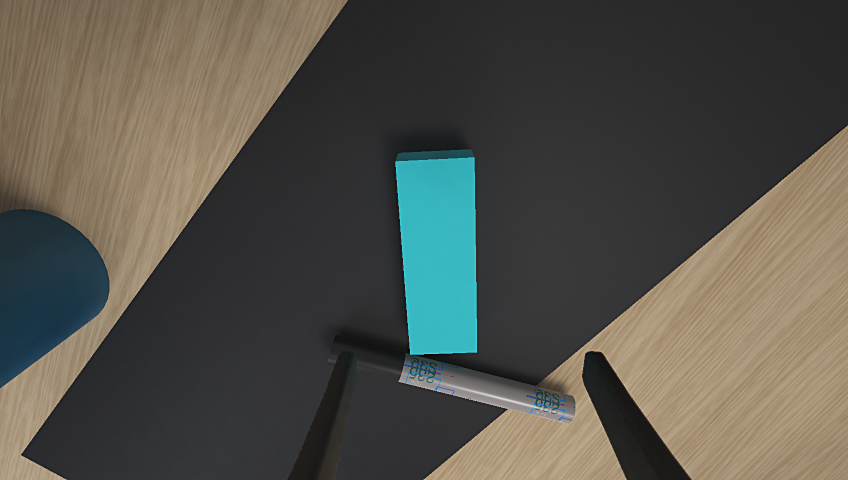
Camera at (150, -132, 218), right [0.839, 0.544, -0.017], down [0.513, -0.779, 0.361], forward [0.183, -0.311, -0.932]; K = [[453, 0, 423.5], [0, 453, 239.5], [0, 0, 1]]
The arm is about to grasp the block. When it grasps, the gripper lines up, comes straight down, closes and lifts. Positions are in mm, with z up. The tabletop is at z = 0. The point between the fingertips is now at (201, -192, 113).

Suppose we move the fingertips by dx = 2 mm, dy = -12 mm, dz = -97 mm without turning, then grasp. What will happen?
It's held firmly, and lifts cleanly.
